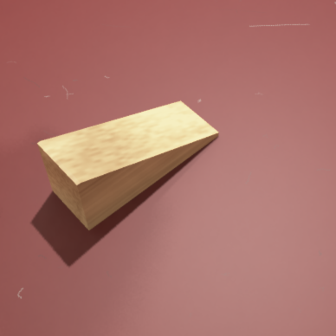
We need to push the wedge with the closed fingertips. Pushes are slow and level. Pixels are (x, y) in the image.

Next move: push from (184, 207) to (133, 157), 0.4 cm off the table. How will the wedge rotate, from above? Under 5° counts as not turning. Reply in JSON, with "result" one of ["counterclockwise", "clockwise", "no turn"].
{"result": "counterclockwise"}
